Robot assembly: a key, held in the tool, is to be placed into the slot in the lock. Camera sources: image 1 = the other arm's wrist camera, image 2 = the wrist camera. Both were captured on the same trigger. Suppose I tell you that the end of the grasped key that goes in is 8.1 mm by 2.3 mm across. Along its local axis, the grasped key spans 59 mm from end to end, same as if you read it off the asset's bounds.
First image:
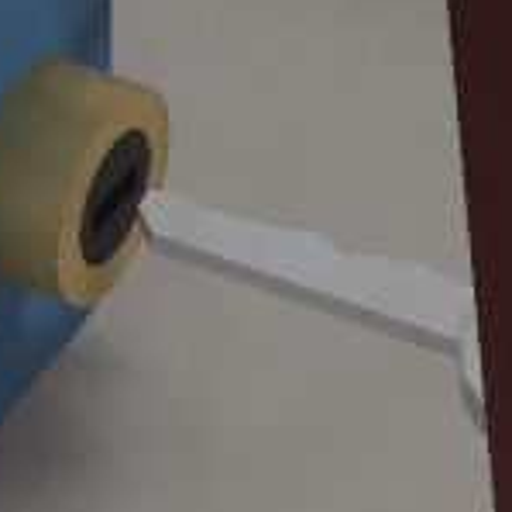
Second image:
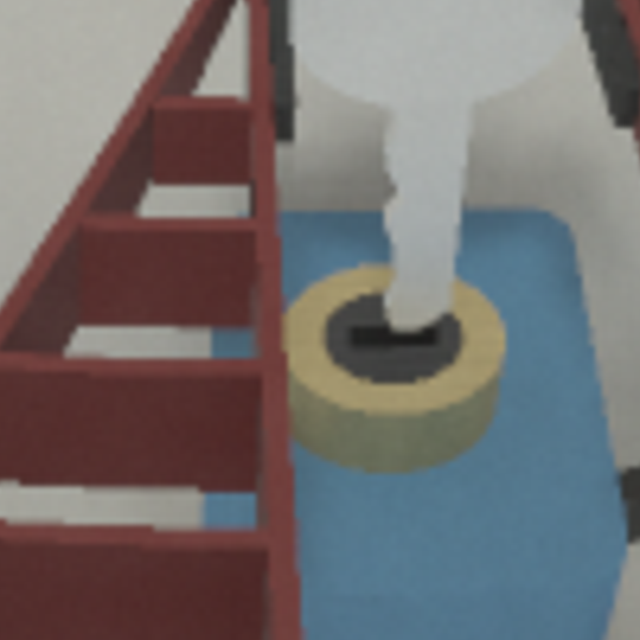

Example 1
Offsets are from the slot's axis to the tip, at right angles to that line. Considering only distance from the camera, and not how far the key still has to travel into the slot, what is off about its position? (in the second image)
It is too close to the camera
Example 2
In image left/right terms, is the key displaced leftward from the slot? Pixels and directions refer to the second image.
No
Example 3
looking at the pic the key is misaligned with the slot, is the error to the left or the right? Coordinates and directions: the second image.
to the right
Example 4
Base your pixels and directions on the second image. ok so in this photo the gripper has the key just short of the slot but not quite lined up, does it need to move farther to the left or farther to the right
farther to the left
